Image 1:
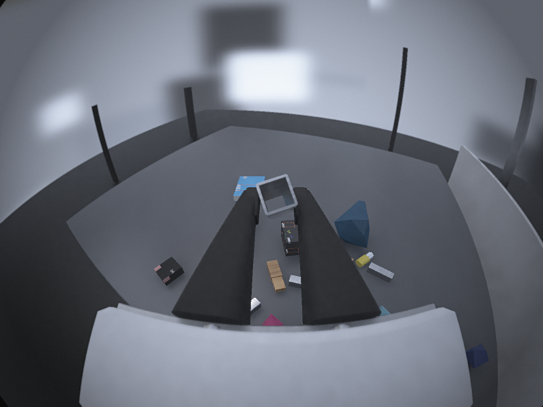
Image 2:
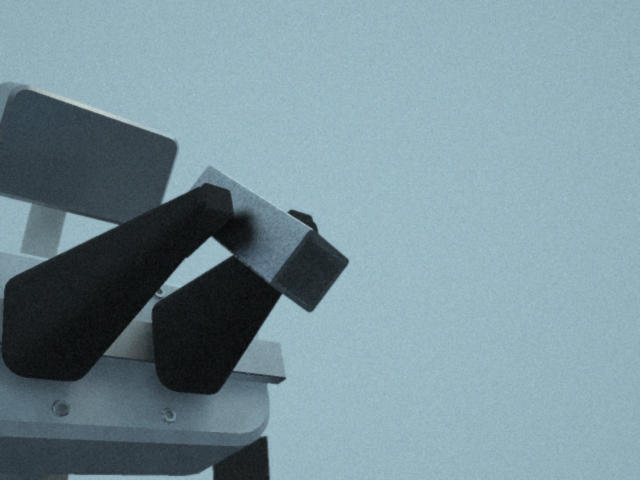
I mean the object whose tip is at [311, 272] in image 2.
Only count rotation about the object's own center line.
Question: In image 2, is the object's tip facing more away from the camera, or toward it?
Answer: toward
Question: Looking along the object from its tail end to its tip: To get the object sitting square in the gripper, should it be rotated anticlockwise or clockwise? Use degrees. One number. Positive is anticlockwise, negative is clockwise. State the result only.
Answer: -19
